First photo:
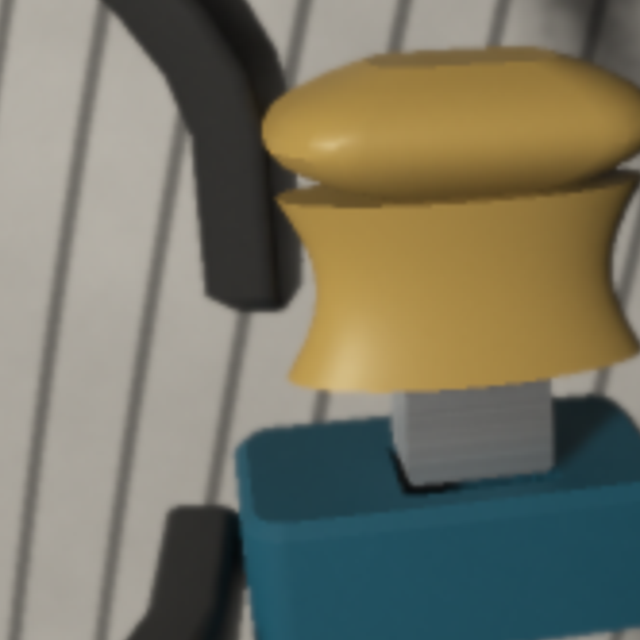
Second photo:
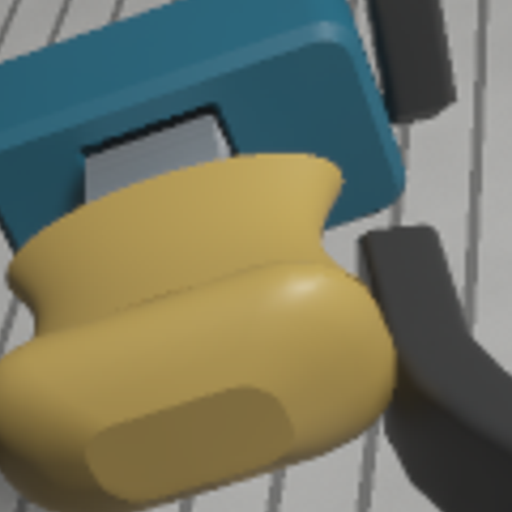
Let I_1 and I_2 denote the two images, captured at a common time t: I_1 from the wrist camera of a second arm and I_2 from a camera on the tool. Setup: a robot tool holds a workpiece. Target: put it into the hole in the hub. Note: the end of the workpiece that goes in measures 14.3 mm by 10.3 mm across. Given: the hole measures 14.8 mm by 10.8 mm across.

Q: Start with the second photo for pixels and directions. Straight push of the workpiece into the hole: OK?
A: Yes. It's lined up and straight, so slide it straight in.
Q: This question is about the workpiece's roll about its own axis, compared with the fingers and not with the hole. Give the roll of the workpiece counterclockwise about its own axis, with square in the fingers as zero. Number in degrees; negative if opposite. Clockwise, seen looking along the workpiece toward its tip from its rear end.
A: 18
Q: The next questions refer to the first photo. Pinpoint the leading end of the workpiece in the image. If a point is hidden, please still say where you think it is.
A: (470, 459)
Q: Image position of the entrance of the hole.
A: (472, 462)
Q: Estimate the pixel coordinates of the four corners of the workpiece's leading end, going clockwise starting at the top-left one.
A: (396, 447), (525, 434), (548, 471), (412, 486)
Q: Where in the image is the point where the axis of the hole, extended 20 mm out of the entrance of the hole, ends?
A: (465, 274)
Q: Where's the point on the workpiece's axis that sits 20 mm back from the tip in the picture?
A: (466, 269)
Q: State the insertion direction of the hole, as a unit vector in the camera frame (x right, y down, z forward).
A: [0.04, 0.95, 0.32]
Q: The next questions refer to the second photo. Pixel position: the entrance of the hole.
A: (164, 169)
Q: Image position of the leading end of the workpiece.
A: (166, 171)
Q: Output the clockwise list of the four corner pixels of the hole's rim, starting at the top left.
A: (80, 152), (213, 106), (246, 186), (117, 229)
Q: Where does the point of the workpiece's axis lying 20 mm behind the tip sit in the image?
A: (176, 292)
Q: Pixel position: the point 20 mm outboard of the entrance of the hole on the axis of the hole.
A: (176, 286)
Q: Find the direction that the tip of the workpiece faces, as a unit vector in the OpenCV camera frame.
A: [-0.05, -0.52, 0.86]
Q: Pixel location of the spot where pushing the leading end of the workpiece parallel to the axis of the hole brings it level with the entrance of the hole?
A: (165, 169)
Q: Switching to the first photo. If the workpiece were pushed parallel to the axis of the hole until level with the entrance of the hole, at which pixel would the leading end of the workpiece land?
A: (471, 462)
